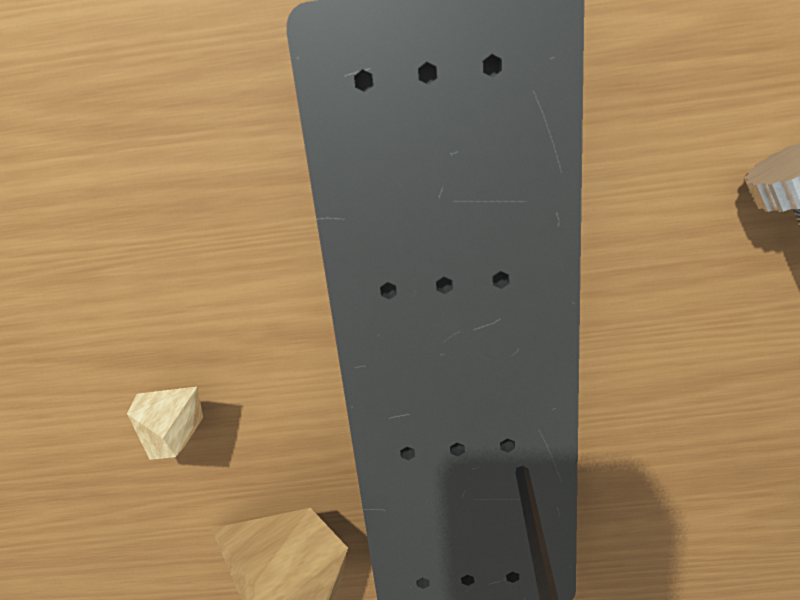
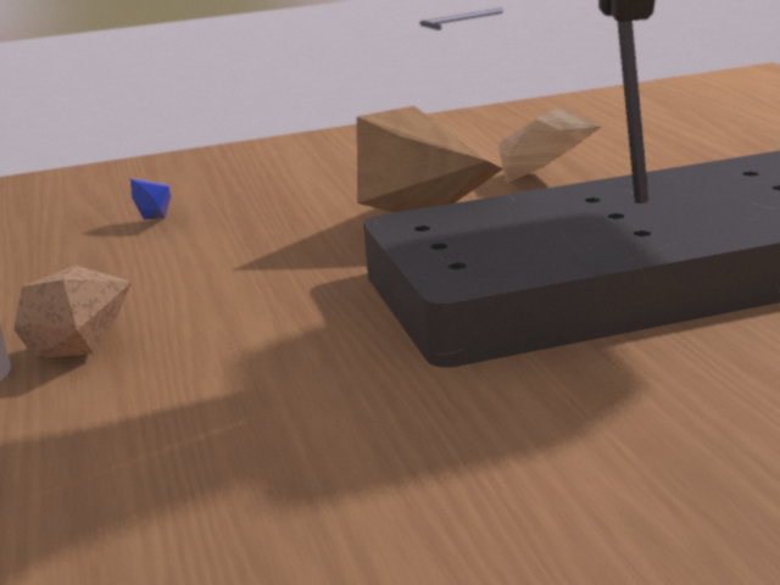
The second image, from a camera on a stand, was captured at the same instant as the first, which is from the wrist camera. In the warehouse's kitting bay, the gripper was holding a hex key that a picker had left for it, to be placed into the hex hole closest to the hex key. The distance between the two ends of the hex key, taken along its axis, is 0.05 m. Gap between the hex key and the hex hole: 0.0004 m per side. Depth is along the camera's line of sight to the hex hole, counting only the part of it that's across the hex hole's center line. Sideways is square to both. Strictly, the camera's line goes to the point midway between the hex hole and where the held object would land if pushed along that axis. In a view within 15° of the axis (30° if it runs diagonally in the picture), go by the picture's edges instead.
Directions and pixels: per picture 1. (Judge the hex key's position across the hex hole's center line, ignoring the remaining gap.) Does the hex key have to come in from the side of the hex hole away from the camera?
Yes

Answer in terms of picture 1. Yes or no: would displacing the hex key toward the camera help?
Yes

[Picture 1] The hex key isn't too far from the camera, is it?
Yes, it is.

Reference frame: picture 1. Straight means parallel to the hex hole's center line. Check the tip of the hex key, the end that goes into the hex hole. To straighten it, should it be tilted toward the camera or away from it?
Away from it

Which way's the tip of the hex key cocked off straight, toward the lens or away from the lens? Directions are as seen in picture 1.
Toward

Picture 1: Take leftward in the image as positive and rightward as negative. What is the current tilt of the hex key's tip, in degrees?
-5.4°

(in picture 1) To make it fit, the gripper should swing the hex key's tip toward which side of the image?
Left

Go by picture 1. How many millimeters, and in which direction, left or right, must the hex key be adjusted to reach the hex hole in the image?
1.3 mm, left
